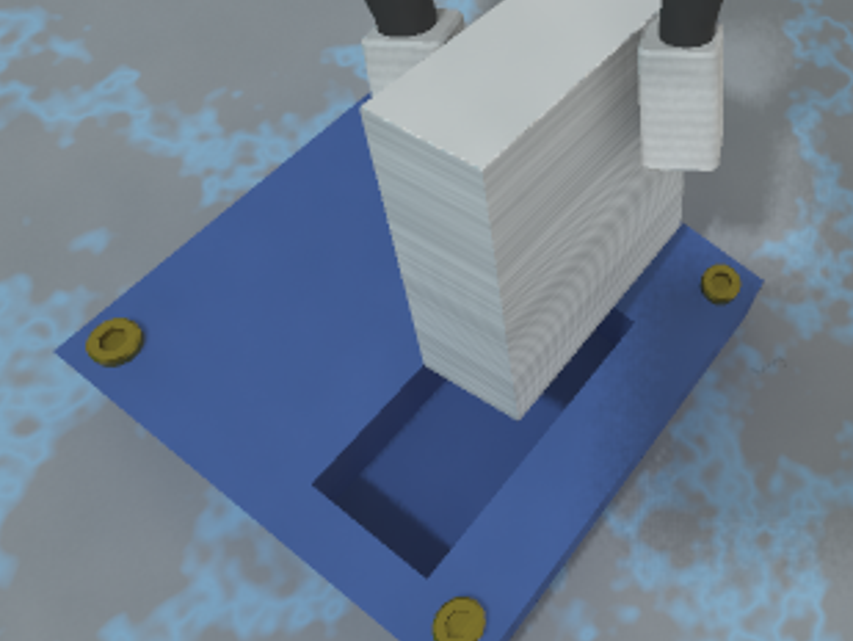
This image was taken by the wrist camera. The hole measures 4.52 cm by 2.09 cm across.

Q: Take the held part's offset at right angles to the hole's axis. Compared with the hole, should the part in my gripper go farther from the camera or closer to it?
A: It should go closer to the camera.
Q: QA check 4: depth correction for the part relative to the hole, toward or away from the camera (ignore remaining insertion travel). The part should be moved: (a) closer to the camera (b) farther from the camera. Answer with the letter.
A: a
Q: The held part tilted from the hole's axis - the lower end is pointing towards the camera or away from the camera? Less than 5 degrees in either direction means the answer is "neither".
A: Towards
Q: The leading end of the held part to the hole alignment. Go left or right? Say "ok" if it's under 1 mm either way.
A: Left
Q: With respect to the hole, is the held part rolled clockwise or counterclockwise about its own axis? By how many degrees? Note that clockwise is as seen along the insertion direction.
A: 3 degrees counterclockwise
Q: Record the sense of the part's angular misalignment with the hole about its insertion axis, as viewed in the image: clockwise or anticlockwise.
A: anticlockwise
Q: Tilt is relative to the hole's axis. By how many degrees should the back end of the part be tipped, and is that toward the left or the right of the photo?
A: 4°, toward the right.
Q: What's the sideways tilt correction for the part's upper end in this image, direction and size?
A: Right, 4°
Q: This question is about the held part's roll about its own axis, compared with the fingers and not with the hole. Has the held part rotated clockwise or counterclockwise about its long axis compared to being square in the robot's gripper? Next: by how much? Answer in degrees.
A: 27 degrees clockwise
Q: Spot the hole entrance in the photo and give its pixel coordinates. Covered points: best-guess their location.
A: (485, 397)
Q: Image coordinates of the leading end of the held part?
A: (562, 290)
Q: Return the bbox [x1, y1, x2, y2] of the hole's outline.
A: [311, 247, 635, 579]
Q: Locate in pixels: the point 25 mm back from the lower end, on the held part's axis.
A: (554, 179)
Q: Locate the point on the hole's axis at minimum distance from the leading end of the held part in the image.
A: (483, 381)
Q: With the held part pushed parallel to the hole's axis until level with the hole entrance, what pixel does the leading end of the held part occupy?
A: (561, 309)
